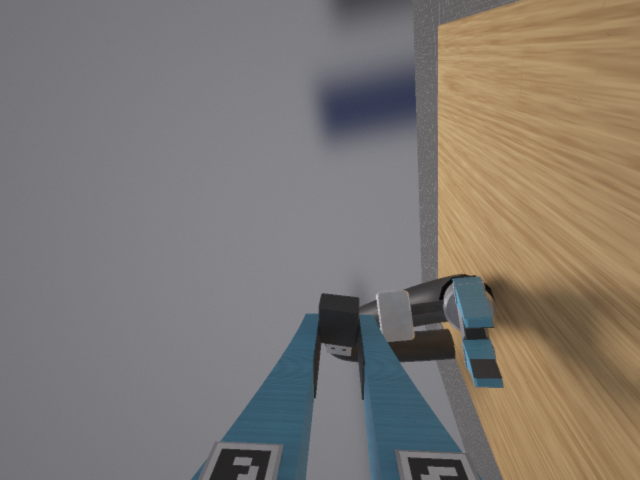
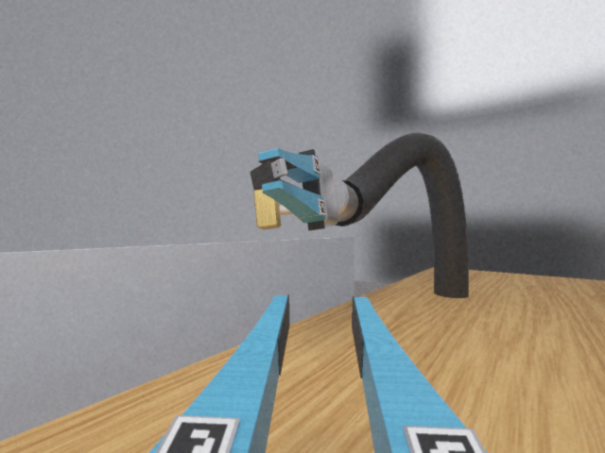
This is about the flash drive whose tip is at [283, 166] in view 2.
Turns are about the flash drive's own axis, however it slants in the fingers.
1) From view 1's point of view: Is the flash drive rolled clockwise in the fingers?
Yes
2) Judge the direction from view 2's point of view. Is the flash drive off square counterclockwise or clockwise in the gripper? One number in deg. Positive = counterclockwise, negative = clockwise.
7
